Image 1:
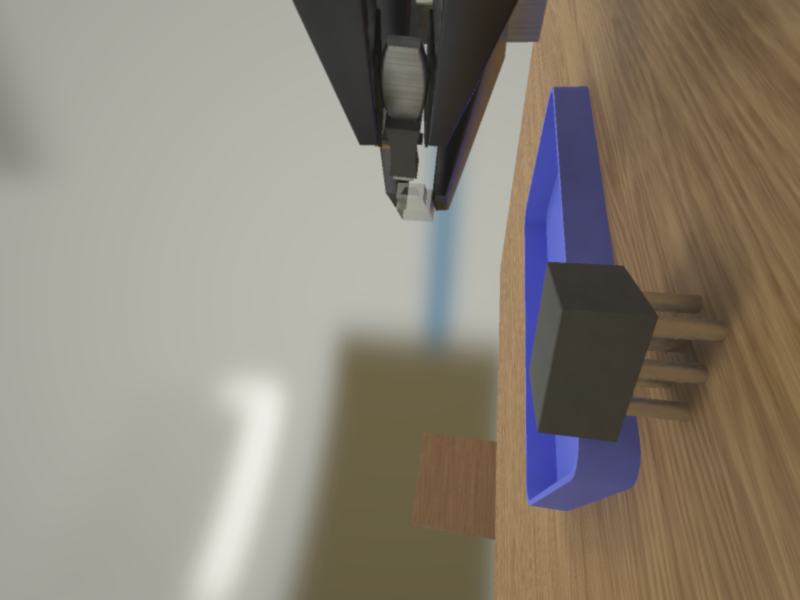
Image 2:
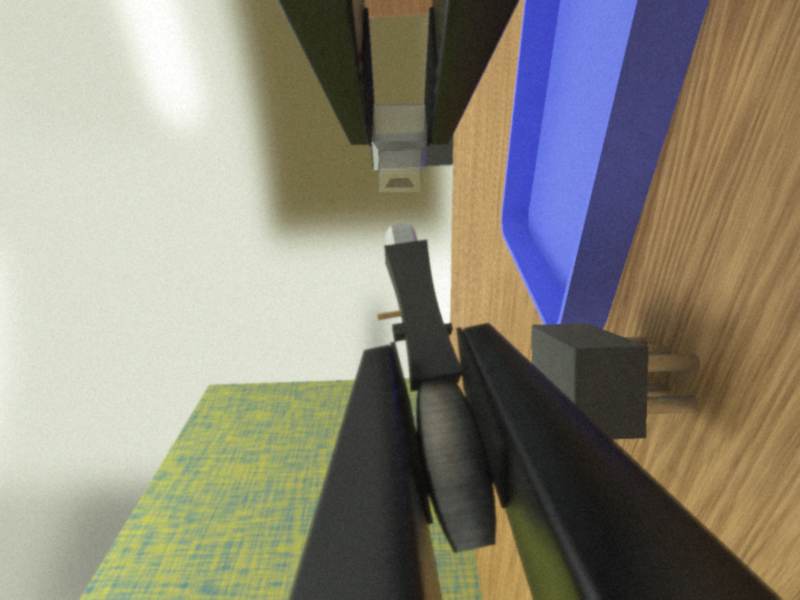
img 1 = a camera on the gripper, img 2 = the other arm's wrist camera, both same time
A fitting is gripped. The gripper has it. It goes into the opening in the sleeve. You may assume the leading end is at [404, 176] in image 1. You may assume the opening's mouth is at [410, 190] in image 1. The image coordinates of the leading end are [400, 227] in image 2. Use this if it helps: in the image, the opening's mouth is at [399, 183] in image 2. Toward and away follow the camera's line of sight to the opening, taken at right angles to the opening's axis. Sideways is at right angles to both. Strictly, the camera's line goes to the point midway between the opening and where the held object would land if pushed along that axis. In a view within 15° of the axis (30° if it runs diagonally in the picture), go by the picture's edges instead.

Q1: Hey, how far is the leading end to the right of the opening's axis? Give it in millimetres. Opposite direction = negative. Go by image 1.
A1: 0.0
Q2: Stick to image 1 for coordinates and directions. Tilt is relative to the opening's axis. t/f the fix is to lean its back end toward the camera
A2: false
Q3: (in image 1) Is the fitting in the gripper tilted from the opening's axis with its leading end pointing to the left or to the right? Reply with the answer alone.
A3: left
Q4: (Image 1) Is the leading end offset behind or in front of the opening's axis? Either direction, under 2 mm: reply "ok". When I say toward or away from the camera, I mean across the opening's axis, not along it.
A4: ok
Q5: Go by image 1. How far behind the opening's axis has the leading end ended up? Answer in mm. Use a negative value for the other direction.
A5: 0.0
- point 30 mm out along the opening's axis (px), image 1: [394, 153]
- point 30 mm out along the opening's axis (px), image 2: [400, 293]
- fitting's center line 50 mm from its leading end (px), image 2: [456, 469]
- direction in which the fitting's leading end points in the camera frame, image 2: [-0.18, -0.85, 0.50]
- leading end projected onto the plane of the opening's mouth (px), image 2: [399, 183]
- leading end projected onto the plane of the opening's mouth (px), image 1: [410, 190]
